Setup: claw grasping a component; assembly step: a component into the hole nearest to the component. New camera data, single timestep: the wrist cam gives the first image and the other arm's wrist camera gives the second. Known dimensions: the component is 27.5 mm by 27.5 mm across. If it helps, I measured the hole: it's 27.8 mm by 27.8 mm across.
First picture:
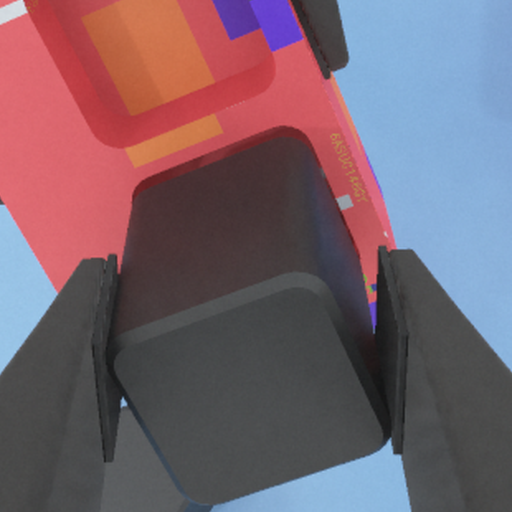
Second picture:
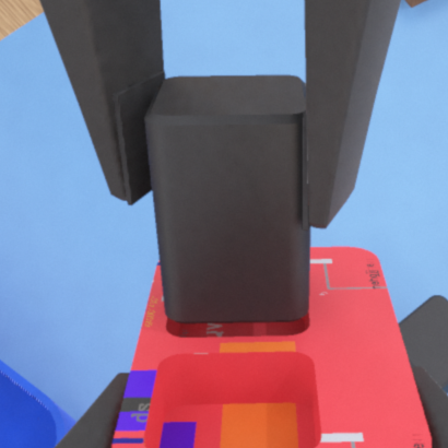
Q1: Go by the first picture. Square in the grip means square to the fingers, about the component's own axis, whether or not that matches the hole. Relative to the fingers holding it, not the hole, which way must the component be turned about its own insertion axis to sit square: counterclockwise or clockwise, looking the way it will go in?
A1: Clockwise

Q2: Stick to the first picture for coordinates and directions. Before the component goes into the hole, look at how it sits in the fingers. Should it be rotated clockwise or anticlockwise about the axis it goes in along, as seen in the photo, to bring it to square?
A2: It should be rotated clockwise.

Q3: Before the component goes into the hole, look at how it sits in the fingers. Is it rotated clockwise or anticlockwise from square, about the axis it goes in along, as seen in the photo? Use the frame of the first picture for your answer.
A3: It's rotated anticlockwise from square.
